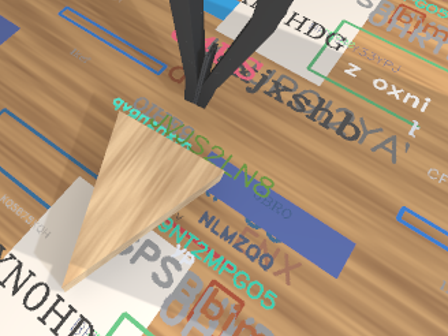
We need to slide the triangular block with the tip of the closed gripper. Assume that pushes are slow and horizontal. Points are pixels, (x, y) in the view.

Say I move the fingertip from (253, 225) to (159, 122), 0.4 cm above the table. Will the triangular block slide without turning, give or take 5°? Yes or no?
No
